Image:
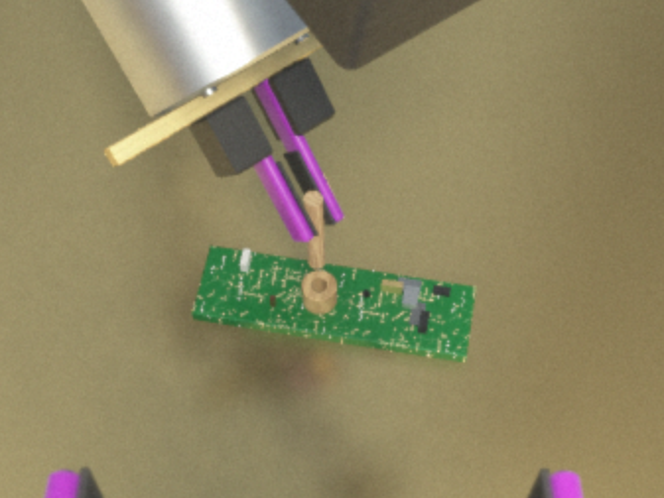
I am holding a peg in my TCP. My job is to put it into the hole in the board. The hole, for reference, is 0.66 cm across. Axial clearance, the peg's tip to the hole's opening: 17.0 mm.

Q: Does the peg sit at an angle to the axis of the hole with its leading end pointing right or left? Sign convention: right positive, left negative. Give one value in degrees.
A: 0
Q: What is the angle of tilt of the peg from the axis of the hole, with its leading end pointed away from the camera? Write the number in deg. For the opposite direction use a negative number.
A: 0
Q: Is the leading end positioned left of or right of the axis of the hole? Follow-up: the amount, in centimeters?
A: 0.0 cm
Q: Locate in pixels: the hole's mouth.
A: [319, 285]
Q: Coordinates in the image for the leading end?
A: [316, 261]
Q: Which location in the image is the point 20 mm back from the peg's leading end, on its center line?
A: [314, 229]
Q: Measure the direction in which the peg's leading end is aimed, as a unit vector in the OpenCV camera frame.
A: [-0.02, 0.35, 0.94]
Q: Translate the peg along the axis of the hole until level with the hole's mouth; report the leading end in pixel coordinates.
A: [318, 285]
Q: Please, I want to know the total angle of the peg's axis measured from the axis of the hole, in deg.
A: 0 degrees
